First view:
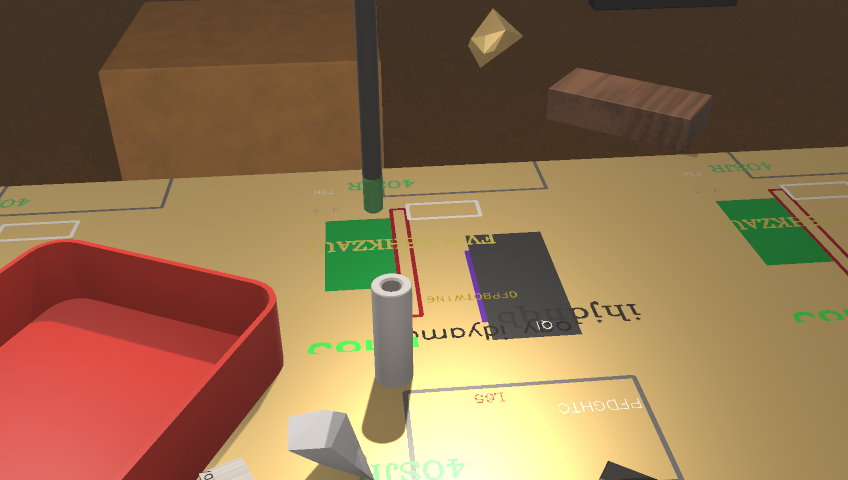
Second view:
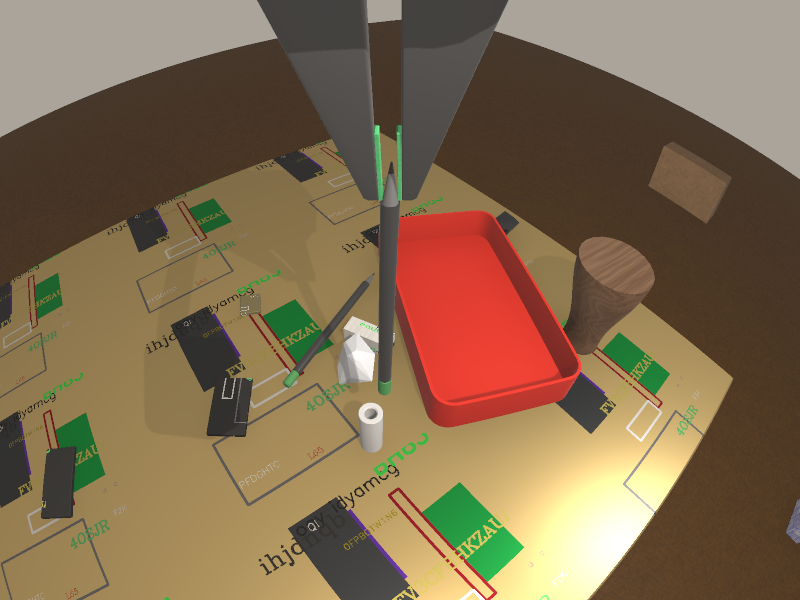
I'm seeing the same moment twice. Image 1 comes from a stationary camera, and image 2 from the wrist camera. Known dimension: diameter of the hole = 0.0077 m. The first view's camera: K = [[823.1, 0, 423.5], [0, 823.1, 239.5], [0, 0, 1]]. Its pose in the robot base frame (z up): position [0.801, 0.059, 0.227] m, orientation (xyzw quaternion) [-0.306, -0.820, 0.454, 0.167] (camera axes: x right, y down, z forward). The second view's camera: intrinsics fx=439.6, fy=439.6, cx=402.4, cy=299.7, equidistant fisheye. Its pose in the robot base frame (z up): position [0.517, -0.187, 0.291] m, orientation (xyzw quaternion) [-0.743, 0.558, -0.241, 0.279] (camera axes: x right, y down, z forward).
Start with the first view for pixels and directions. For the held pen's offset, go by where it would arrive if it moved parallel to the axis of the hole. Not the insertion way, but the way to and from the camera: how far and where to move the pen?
6.1 mm closer to the camera
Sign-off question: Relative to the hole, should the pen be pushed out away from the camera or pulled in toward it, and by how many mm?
In toward the camera, 6.1 mm
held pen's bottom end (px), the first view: (373, 210)
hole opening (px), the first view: (391, 284)
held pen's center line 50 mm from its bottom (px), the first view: (368, 81)
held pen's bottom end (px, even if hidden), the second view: (384, 390)
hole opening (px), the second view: (370, 412)
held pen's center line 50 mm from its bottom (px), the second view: (385, 336)
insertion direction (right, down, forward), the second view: [-0.05, 0.68, 0.73]
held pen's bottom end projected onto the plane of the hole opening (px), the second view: (383, 415)
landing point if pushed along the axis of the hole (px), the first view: (376, 275)
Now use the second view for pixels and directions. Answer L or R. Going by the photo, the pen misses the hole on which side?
R
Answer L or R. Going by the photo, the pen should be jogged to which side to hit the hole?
L
